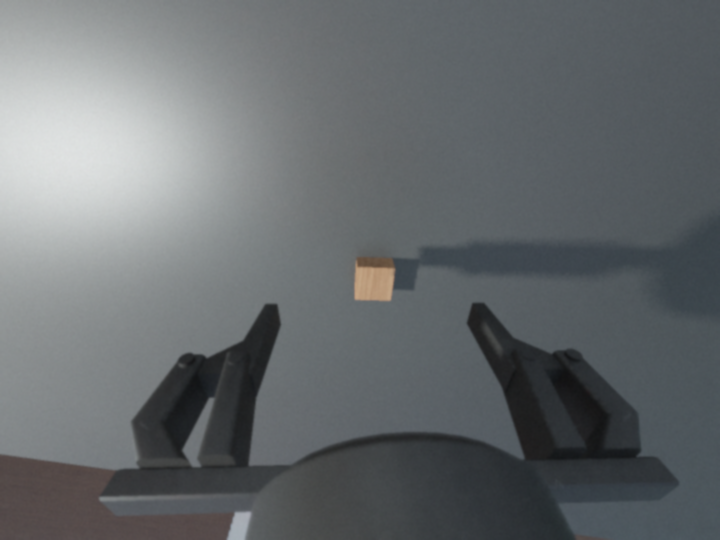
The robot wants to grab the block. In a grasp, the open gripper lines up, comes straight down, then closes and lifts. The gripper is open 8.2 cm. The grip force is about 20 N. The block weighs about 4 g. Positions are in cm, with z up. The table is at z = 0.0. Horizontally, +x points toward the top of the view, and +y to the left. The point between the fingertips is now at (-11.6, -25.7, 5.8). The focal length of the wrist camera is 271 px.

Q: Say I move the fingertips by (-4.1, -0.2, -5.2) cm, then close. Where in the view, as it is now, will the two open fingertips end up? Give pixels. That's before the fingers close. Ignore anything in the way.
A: (309, 311) and (430, 310)

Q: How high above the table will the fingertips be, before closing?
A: 0.6 cm

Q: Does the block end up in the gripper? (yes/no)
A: no
